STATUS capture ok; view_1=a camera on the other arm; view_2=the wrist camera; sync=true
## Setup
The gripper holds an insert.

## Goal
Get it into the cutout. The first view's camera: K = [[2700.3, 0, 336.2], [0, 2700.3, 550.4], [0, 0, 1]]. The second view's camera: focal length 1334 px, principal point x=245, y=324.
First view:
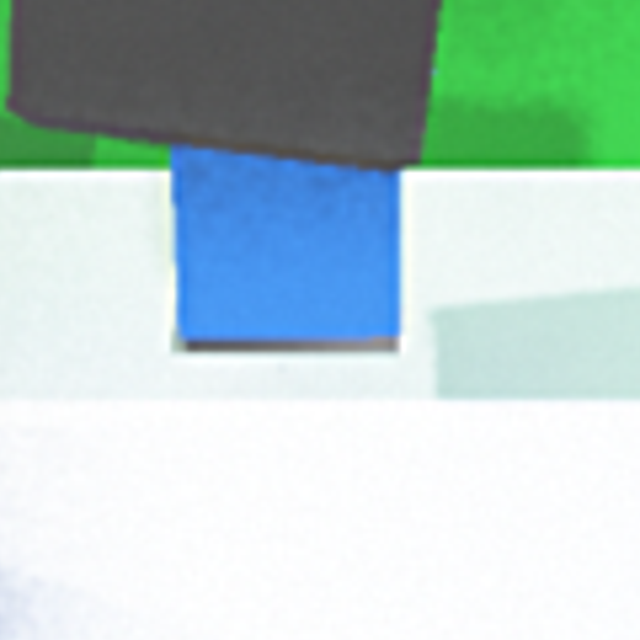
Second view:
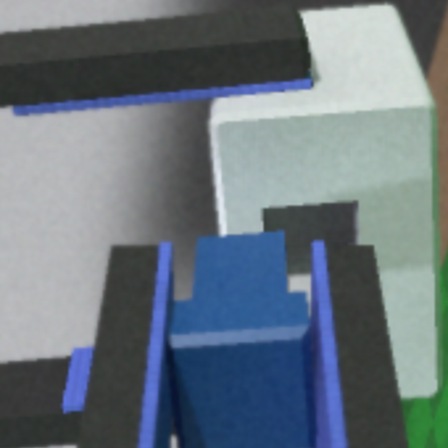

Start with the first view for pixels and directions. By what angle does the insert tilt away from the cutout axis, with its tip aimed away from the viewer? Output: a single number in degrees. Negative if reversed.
0

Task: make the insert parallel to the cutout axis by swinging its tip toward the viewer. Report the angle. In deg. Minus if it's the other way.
0

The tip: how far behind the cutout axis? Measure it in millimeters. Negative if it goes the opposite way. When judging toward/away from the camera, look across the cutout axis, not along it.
-9

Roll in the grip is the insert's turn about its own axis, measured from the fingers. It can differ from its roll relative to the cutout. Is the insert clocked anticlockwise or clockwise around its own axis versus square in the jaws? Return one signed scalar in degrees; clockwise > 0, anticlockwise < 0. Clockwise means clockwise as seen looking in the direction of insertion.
-5

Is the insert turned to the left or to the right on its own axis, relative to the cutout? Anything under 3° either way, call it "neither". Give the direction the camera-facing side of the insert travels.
neither
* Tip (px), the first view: x=291, y=284
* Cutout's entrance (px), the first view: x=289, y=298
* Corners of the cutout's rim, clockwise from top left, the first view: x=180, y=245, x=401, y=245, x=406, y=355, x=169, y=355
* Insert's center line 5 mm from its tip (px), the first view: x=289, y=196
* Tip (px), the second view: x=244, y=273
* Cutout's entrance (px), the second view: x=312, y=248
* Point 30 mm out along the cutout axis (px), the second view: x=323, y=353
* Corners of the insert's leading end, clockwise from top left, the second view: x=197, y=237, x=284, y=230, x=290, y=308, x=206, y=315
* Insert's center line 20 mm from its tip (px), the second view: x=243, y=343
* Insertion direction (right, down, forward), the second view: [0.01, -0.45, 0.89]
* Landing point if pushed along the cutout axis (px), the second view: x=244, y=255
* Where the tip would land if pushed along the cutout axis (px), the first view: x=292, y=381
